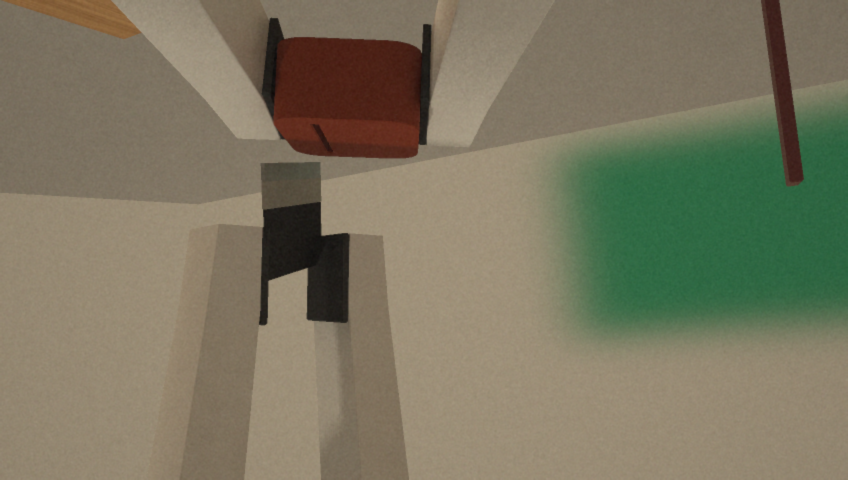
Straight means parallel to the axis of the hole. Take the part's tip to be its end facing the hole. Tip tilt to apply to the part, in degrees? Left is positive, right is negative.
-4°
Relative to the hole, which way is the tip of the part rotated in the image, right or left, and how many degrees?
Left, 4 degrees
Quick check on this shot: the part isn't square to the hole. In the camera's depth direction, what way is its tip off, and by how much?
Toward the camera, 11°
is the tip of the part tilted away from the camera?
no
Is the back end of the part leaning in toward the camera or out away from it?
away
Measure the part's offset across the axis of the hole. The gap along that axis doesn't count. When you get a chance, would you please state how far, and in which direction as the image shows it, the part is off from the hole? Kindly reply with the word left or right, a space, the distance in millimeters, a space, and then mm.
left 6.5 mm
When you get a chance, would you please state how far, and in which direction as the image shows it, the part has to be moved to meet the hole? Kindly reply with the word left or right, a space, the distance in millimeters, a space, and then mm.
right 6.5 mm
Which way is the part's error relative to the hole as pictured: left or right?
Left
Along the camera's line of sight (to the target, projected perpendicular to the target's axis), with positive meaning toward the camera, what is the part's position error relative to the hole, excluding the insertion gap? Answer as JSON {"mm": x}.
{"mm": -13.1}
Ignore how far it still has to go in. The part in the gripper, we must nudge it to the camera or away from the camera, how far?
To the camera, 13.1 mm.
